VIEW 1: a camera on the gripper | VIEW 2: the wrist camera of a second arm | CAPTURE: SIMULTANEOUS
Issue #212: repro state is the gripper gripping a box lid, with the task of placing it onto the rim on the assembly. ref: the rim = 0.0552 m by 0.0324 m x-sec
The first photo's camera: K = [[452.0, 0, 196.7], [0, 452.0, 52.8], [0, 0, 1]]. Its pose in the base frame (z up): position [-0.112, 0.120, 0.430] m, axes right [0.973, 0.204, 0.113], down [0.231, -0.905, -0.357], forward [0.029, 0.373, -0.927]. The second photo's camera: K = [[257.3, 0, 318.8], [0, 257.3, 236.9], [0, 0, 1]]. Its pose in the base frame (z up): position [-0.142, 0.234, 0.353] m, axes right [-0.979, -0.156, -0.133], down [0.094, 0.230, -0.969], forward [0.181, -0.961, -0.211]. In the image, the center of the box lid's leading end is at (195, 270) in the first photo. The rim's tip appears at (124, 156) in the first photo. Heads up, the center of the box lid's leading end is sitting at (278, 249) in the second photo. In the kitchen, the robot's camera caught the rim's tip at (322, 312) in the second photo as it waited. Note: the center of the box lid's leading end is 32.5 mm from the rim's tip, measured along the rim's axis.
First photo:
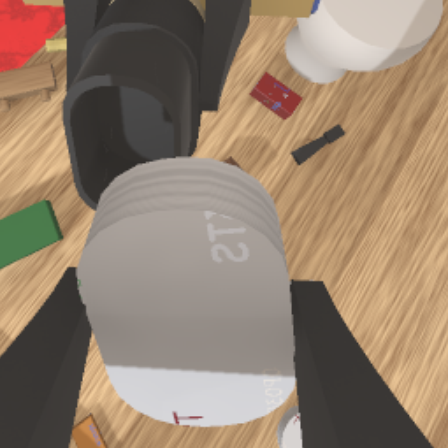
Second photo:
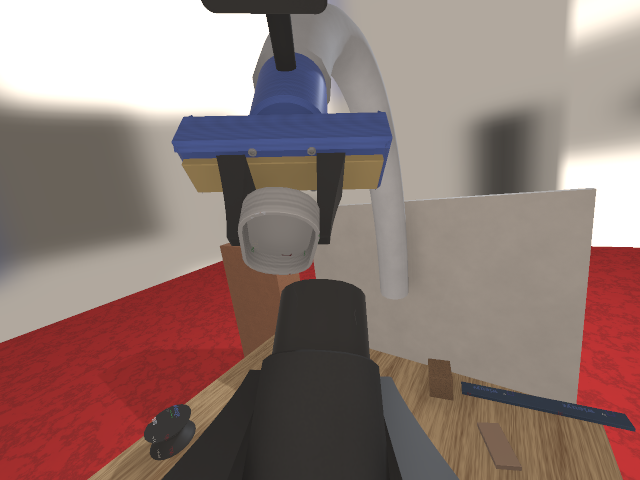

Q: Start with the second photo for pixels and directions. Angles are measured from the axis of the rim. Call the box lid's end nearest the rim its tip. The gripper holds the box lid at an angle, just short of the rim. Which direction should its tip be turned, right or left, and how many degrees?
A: Left, 4 degrees
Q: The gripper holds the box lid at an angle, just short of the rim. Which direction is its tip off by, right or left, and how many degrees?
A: Right, 4 degrees
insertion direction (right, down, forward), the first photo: [0.09, -0.51, 0.86]
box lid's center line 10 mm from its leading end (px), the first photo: (193, 313)
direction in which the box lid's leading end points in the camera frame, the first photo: [0.04, -0.41, 0.91]
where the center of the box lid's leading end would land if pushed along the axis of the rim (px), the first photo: (206, 163)
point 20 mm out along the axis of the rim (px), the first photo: (105, 214)
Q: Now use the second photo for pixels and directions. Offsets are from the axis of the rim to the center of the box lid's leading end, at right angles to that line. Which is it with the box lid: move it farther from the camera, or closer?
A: Move it closer to the camera, 2.8 mm.
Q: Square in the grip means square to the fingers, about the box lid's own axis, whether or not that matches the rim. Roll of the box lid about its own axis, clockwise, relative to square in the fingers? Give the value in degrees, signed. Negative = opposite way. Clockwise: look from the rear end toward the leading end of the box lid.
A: -10
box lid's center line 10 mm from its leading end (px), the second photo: (280, 233)
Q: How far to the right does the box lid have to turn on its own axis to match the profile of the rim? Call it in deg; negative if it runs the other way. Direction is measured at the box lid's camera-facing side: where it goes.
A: -9
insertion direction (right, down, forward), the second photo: [-0.05, 0.77, -0.64]
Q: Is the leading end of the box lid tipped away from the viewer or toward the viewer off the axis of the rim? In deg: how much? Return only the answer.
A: away, 6°
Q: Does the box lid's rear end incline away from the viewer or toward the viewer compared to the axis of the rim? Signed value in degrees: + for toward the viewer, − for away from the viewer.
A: +6
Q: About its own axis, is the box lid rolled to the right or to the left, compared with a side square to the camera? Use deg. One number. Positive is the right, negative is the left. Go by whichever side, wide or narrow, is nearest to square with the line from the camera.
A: -1
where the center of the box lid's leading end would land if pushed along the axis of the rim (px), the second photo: (267, 310)
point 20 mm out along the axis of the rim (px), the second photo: (324, 272)
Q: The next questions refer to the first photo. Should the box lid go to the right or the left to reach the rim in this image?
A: The left
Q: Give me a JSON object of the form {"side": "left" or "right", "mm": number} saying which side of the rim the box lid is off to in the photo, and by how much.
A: {"side": "right", "mm": 23.0}
